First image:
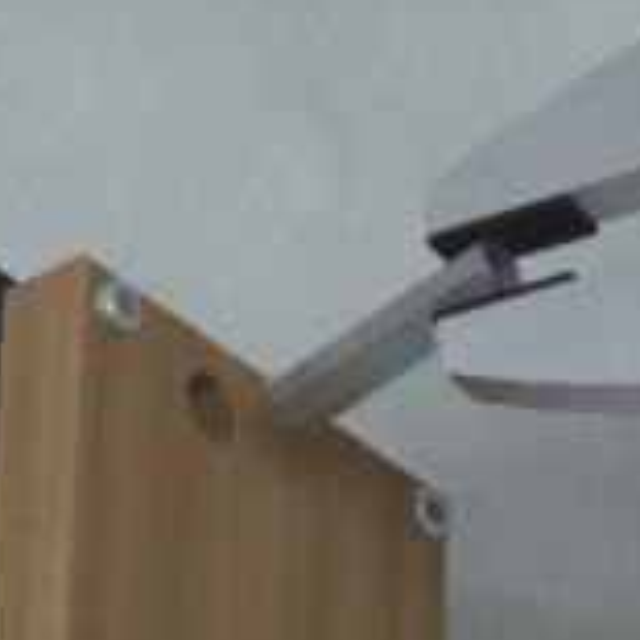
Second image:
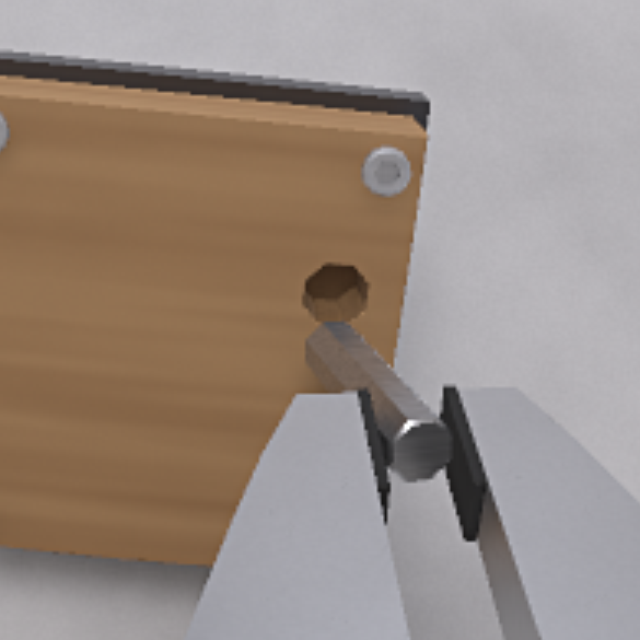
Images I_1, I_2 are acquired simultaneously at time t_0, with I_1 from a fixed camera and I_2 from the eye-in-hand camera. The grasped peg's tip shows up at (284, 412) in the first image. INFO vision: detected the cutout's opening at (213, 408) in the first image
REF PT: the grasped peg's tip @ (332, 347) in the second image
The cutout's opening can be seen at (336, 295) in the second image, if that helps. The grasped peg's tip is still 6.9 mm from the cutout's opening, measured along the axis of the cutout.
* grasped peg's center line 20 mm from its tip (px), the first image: (408, 329)
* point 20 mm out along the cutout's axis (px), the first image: (341, 352)
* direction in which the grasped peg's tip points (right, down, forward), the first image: [-0.67, 0.46, 0.58]
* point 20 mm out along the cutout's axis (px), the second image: (354, 348)
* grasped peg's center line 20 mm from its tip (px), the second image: (379, 402)
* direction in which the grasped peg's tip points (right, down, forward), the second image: [-0.22, -0.17, 0.96]
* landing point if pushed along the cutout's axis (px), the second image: (326, 329)
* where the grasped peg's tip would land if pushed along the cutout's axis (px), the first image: (240, 430)
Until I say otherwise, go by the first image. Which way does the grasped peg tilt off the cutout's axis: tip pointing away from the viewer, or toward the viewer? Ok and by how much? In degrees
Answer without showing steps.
5.1 deg toward
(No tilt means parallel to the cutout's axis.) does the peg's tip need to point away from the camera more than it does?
yes
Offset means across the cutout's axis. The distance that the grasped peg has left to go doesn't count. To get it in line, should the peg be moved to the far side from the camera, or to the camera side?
To the camera side, 4 mm.
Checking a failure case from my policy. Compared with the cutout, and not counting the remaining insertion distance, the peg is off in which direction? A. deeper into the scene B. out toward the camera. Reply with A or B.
A
